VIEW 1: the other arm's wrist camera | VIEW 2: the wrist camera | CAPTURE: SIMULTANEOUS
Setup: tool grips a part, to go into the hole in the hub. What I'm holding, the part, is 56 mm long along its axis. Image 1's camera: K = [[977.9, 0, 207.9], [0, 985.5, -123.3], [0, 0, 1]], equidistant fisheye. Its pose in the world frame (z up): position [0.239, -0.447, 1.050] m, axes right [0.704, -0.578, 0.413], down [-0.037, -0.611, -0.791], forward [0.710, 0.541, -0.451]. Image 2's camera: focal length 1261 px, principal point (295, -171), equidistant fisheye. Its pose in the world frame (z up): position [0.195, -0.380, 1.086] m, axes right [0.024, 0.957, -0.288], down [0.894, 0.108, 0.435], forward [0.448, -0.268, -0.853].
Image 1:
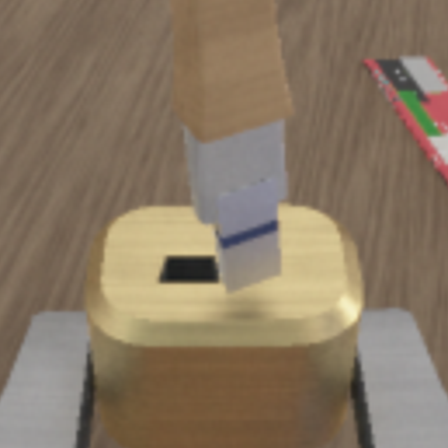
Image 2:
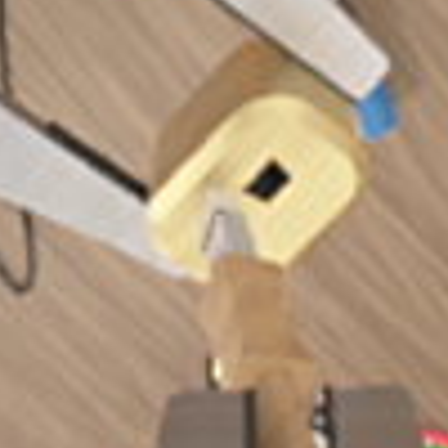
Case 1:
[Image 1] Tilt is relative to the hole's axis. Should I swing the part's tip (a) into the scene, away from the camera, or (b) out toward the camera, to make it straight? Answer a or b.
a

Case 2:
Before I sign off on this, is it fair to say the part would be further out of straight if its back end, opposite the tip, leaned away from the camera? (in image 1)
Yes

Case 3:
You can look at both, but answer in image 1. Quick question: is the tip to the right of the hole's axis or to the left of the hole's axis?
right

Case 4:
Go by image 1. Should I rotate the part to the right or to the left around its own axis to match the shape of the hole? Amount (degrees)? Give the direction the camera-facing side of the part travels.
left, 23 degrees

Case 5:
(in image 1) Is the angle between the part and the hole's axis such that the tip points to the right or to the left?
right

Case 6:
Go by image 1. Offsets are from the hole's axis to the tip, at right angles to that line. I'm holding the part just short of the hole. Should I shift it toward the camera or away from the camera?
I should shift it away from the camera.

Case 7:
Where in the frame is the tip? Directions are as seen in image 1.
(247, 274)

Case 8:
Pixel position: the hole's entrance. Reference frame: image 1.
(189, 268)

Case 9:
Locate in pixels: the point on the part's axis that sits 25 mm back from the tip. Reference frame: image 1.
(226, 52)

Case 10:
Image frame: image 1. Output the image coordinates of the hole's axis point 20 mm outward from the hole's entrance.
(185, 114)

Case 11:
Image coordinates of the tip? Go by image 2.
(217, 208)

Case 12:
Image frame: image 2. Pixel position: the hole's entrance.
(268, 182)

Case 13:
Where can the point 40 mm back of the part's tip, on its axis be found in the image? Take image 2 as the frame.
(271, 402)

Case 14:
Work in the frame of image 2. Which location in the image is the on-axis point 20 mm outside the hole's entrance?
(277, 266)

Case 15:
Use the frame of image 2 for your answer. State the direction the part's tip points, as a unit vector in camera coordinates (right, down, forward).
[-0.18, -0.19, 0.96]

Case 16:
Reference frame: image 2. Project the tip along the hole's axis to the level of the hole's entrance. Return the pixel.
(216, 197)

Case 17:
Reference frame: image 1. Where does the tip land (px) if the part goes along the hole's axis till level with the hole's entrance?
(246, 294)

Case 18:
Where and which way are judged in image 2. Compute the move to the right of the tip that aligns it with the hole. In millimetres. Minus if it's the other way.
6.6

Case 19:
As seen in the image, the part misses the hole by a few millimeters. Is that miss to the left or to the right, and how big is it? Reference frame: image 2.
To the left, 6.6 mm

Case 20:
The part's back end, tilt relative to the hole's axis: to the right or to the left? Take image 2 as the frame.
right
